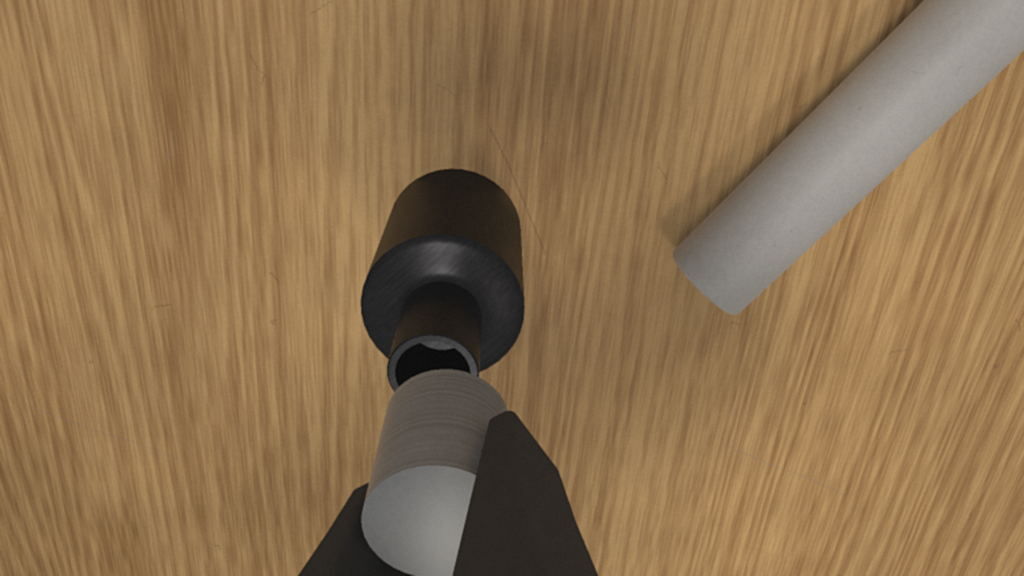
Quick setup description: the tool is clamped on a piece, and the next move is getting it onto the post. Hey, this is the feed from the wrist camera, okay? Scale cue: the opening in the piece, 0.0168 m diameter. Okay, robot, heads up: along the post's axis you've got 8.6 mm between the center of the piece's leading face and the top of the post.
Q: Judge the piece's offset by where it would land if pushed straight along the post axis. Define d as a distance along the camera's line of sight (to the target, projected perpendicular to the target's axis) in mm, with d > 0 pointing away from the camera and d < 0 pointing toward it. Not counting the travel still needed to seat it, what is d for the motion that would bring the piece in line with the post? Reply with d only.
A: -3
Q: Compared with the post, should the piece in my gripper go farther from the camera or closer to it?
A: It should go closer to the camera.
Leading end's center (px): [447, 420]
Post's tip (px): [432, 374]
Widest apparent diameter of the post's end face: 93 px
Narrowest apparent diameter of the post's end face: 78 px
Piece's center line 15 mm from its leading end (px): [440, 485]
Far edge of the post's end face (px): [428, 411]
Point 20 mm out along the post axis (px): [421, 450]
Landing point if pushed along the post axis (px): [451, 390]
